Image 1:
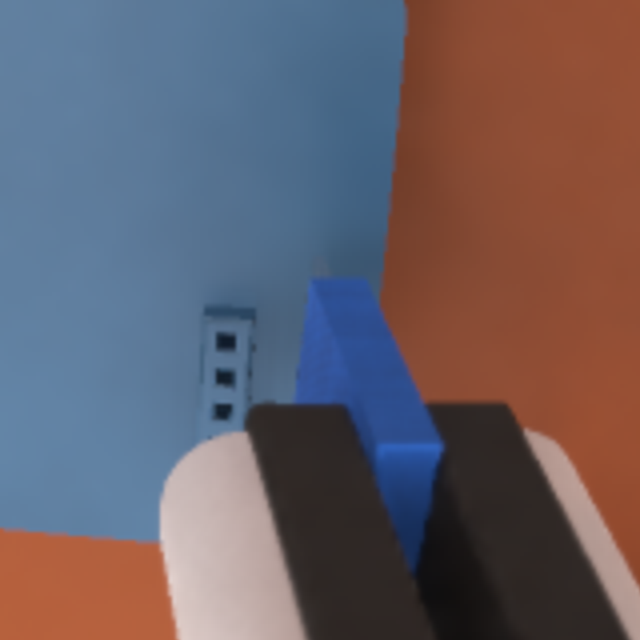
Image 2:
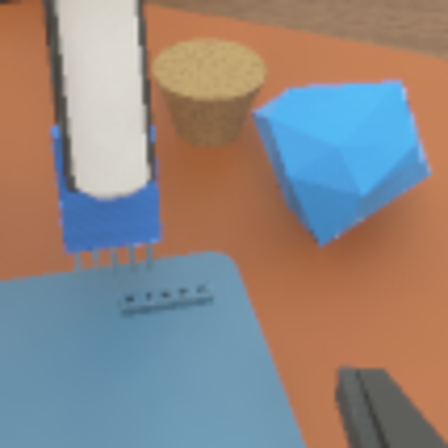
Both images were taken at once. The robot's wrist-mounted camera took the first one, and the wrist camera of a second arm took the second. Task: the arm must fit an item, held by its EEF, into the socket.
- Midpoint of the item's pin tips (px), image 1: (307, 336)
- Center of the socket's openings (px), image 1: (222, 412)
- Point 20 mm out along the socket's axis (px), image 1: (207, 548)
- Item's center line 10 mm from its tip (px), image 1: (330, 397)
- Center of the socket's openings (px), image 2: (165, 293)
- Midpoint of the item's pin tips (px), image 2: (114, 273)
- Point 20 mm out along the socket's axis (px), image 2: (165, 213)
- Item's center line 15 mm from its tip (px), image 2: (109, 205)
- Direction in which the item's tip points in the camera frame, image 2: [0.08, 0.83, 0.55]
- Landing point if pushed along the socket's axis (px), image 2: (115, 276)
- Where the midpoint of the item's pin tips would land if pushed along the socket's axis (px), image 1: (307, 331)
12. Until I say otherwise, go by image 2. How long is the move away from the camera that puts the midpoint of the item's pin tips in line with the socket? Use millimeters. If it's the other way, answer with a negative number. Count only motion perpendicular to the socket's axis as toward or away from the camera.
-5
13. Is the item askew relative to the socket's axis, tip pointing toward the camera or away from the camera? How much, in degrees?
Toward, 11°
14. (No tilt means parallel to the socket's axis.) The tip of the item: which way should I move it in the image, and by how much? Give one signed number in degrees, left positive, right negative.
3°
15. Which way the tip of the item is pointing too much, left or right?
It points too much to the right.
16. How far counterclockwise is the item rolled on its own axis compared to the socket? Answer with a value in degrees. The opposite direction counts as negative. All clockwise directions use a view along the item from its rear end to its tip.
-2
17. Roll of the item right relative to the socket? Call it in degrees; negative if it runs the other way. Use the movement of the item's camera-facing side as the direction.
-2
